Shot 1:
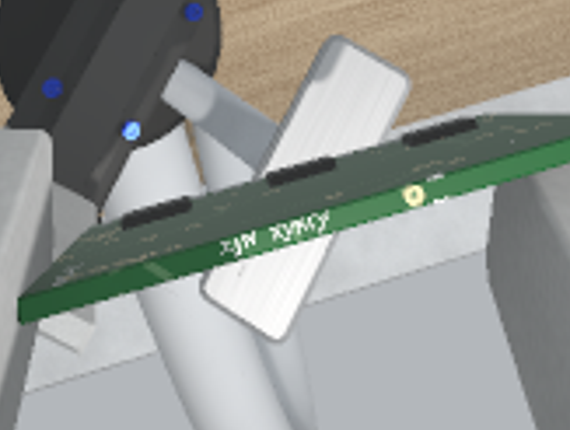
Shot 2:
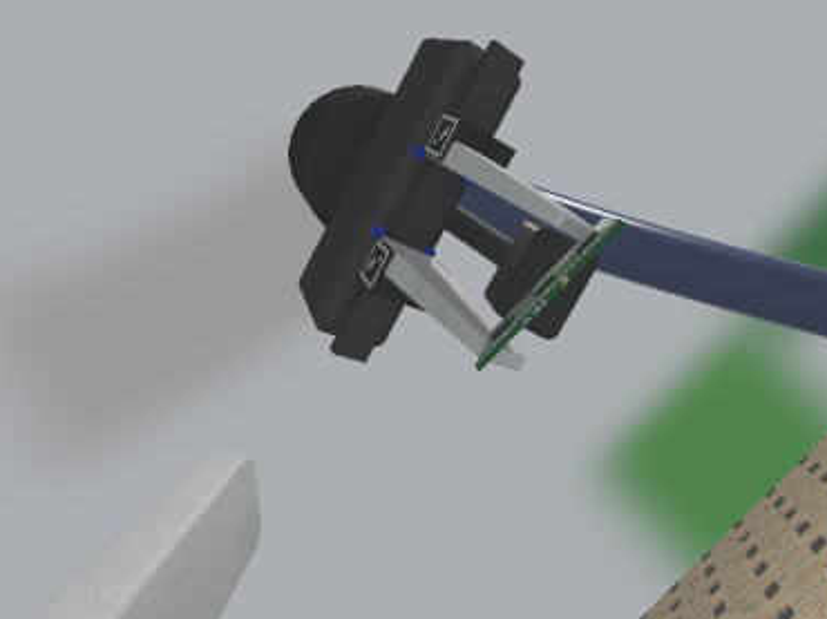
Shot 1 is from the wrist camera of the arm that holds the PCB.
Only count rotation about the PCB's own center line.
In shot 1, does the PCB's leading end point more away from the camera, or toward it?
away
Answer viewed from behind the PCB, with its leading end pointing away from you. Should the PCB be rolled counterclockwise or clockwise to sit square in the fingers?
clockwise
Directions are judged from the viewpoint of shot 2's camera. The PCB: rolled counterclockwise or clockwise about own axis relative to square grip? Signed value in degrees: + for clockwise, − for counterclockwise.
16
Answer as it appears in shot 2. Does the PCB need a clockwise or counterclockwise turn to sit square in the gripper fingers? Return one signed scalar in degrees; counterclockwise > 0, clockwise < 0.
16
